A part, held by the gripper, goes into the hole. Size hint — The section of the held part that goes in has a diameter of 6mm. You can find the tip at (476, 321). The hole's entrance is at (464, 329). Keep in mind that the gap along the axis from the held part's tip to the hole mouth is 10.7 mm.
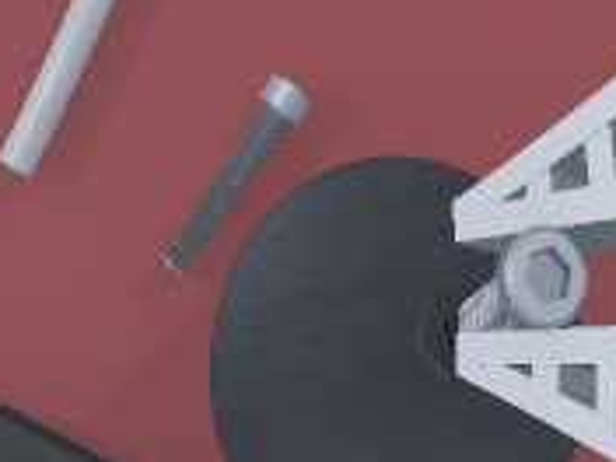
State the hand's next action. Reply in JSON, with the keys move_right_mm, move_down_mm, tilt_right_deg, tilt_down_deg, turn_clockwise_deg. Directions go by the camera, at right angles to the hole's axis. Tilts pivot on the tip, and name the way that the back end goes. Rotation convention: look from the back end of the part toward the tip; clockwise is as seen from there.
{"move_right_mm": 0.0, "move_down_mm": 0.2, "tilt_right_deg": 0, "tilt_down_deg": 0, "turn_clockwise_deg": 0}

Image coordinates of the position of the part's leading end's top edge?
(474, 298)

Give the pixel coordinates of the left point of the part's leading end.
(457, 322)

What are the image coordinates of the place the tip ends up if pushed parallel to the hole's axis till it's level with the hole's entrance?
(464, 328)

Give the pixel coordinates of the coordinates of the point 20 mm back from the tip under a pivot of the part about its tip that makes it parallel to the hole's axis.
(504, 304)

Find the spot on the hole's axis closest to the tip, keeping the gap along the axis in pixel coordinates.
(476, 322)

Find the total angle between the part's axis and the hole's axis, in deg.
0
